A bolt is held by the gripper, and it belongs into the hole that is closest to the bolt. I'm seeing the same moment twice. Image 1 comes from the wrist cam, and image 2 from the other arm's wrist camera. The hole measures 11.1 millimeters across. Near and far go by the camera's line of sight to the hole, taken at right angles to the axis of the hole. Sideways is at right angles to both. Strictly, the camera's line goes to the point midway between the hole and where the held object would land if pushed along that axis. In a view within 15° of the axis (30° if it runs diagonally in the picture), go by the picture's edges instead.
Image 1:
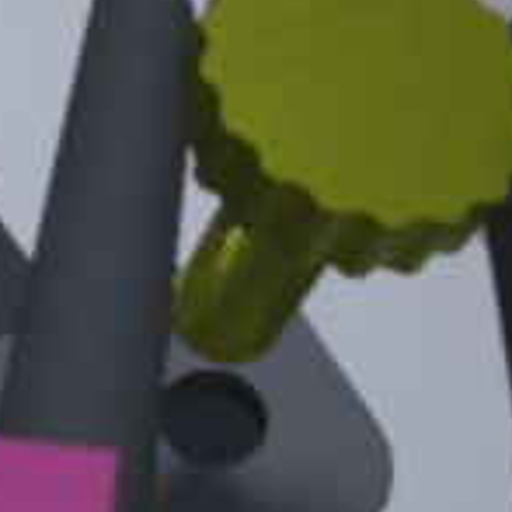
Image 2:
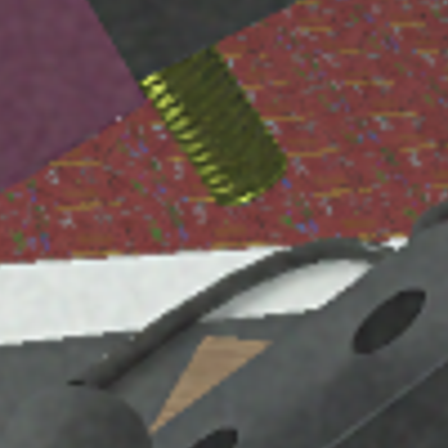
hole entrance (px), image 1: [212, 417]
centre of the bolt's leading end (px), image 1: [222, 315]
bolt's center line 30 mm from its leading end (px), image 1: [338, 130]
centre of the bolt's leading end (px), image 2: [252, 182]
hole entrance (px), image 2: [388, 320]
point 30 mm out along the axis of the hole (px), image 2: [232, 137]
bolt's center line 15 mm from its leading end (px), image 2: [186, 79]
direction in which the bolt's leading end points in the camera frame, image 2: [0.43, 0.80, 0.42]
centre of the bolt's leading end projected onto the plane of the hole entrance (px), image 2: [377, 328]
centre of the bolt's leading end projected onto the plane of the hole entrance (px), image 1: [196, 421]
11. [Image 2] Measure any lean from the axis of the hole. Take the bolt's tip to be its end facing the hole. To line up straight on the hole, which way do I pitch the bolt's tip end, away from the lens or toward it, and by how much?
Toward the lens, 6°
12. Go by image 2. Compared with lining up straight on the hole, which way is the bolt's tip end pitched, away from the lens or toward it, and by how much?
Away from the lens, 6°
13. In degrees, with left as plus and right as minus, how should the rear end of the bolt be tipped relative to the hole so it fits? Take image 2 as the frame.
+7°
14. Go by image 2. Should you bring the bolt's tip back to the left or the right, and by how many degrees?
The right, 7°
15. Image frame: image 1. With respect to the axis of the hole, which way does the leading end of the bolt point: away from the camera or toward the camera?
toward
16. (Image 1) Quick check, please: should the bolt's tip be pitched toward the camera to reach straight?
No
